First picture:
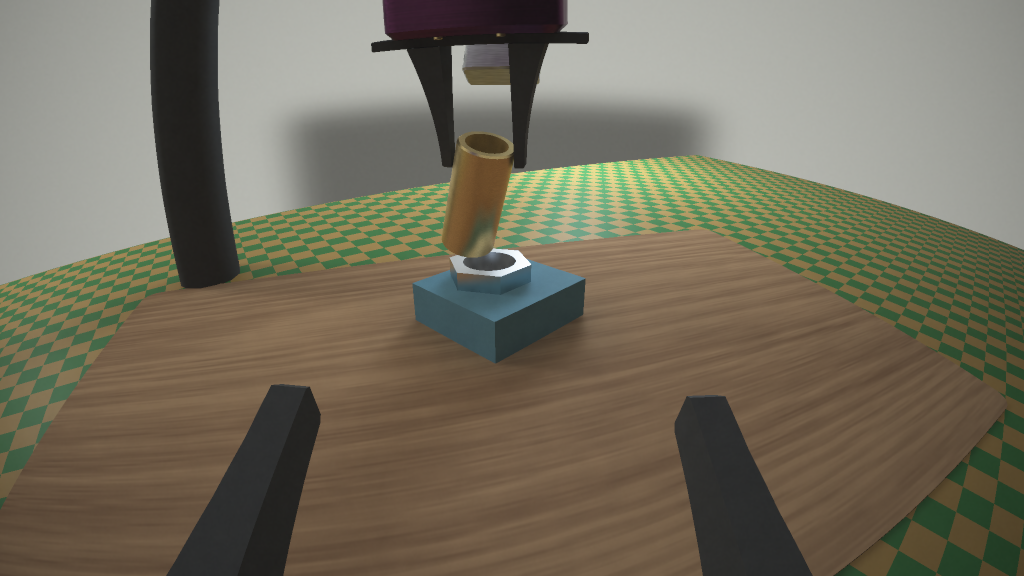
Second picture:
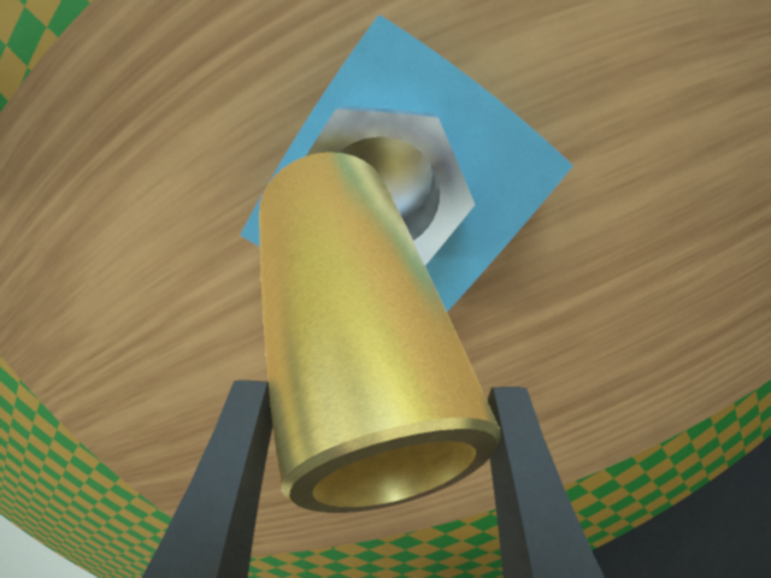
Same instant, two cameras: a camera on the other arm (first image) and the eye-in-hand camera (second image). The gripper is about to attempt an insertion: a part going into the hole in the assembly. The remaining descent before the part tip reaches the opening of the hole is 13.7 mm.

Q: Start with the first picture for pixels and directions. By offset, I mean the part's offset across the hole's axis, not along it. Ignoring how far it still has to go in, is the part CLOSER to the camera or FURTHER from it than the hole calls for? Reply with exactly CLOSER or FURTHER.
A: FURTHER
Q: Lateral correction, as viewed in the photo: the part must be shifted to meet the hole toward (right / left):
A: Right
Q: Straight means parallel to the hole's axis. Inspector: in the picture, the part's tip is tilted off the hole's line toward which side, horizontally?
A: Left
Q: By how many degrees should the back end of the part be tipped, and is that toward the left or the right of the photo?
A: 11°, toward the left.
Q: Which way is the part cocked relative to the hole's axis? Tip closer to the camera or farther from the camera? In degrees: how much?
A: farther, 19 degrees
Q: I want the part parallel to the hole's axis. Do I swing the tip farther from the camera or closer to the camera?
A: closer
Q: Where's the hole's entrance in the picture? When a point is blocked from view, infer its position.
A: (489, 260)
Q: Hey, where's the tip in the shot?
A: (467, 240)
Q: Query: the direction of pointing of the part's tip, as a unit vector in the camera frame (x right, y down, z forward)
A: [-0.20, 0.74, 0.65]
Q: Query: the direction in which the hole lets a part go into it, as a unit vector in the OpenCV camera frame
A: [0.01, 0.92, 0.40]
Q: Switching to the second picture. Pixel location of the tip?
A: (325, 211)
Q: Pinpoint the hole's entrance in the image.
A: (380, 195)
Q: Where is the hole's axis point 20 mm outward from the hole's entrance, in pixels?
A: (378, 218)
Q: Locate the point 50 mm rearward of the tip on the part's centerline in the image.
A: (363, 363)
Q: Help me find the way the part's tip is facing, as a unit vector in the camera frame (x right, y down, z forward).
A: [-0.25, -0.69, 0.68]
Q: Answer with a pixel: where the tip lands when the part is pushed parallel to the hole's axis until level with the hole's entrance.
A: (331, 196)
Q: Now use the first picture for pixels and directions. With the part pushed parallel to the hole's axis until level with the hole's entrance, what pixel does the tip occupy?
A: (468, 259)
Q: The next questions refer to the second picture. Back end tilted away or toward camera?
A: away
